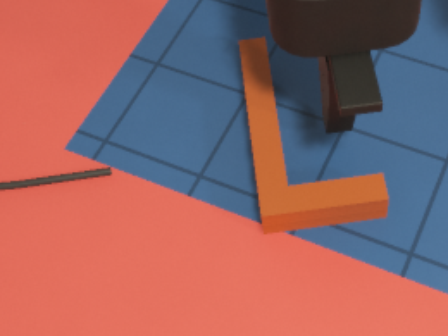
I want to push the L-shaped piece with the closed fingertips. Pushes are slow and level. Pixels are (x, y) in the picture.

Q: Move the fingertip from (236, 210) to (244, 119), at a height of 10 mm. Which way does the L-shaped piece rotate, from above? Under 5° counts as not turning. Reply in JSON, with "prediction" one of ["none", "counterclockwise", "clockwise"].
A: {"prediction": "none"}
